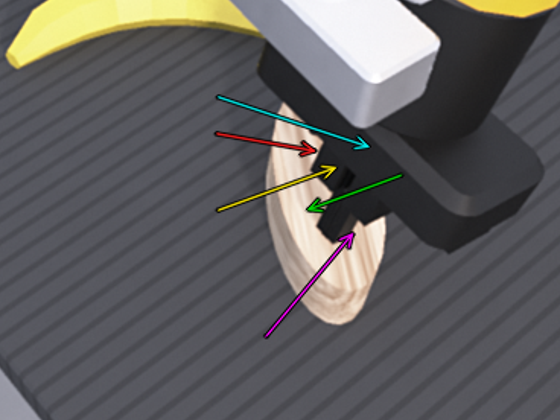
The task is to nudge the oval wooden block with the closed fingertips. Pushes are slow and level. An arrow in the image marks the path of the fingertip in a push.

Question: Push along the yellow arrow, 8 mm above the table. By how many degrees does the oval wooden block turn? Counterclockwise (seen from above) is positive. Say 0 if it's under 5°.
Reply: -47
